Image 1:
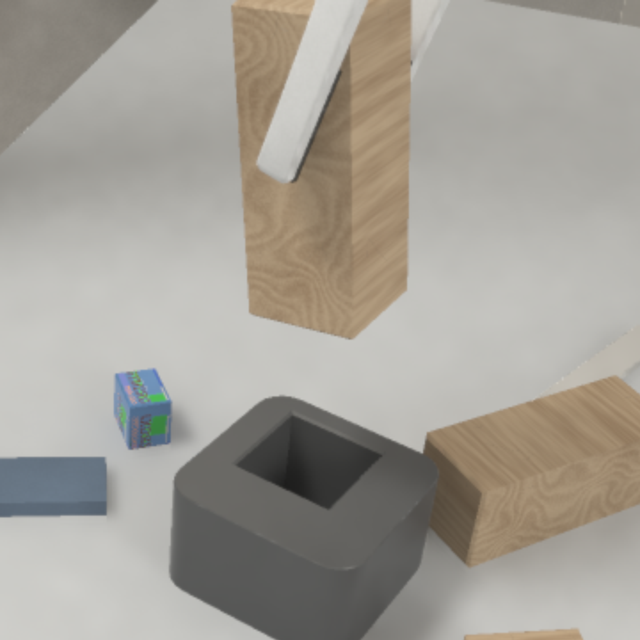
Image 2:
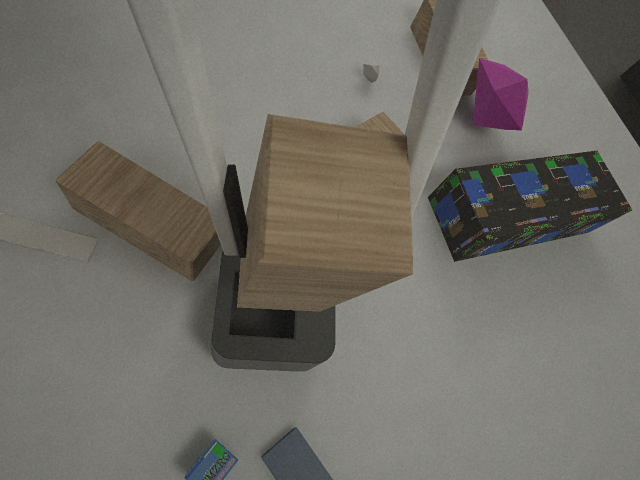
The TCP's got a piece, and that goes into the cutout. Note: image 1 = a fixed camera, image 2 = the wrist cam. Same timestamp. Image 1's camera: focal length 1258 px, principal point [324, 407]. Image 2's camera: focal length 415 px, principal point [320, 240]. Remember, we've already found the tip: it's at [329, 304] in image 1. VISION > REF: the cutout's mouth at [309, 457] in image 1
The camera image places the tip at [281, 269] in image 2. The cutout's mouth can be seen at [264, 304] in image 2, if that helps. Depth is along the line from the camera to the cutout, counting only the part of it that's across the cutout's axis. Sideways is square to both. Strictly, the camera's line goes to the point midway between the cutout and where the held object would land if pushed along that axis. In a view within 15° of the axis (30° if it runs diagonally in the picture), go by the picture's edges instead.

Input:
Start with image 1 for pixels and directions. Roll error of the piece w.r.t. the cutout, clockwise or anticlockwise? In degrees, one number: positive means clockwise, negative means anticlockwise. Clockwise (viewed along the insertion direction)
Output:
-1
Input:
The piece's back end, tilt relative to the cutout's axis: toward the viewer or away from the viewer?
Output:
Away
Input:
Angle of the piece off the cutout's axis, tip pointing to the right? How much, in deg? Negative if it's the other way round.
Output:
8
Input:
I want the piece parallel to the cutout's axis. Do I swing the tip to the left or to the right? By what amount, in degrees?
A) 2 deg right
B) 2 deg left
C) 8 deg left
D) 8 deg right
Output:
C
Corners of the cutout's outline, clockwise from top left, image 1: [235, 463], [292, 412], [382, 452], [328, 507]
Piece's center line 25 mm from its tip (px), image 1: [328, 233]
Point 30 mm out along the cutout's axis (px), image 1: [318, 389]
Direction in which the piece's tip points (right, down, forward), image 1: [0.02, 0.85, 0.53]
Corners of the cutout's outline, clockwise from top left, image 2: [235, 271], [296, 277], [294, 338], [229, 334]
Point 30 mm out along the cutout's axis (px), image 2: [271, 290]
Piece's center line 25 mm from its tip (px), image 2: [290, 257]
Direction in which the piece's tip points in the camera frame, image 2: [-0.24, 0.26, 0.94]
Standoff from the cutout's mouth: 63.7 mm
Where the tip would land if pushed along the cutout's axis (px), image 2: [264, 304]
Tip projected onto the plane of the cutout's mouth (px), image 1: [309, 457]
